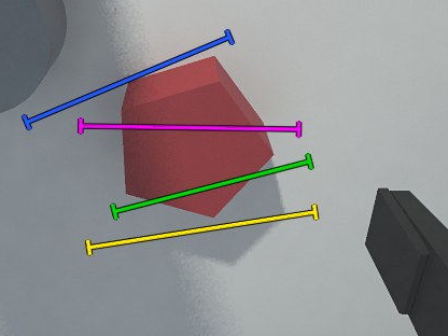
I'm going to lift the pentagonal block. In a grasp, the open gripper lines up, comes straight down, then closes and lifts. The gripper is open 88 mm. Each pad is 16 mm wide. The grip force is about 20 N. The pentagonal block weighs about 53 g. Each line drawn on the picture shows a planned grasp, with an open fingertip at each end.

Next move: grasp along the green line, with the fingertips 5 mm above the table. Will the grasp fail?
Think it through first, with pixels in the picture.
Open fingertips: (114, 211) and (309, 161)
Way in: clear.
The fingers overlap it by 21 mm from their tips.
They meet a corner or a slope.
That's too steep for friction to hold.
Answer: Yes
